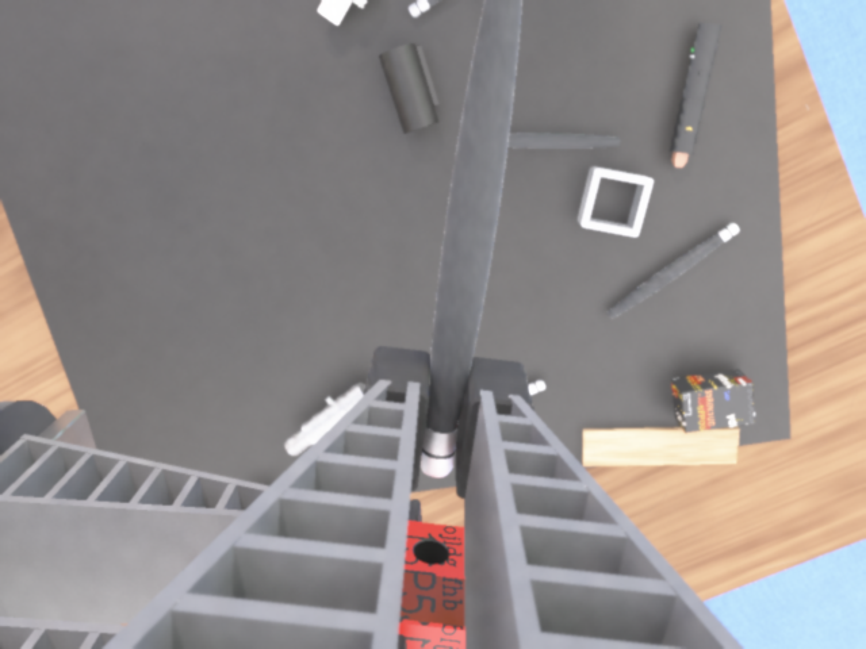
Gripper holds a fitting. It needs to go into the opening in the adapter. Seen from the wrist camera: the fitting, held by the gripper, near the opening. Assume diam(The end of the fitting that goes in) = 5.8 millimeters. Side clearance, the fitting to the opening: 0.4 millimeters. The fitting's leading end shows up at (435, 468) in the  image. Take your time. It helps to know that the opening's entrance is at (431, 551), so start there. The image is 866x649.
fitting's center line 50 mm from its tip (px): (476, 185)
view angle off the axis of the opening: 50.5°
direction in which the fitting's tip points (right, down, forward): [-0.12, 0.92, 0.38]
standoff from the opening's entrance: 18.2 mm
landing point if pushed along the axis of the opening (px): (423, 551)
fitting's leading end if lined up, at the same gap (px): (443, 468)

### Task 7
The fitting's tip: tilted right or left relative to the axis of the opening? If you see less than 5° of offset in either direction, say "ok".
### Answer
ok

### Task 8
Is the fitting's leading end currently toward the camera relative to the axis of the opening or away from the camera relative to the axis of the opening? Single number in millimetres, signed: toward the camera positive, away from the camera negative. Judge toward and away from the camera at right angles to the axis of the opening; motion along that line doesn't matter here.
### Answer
0.4
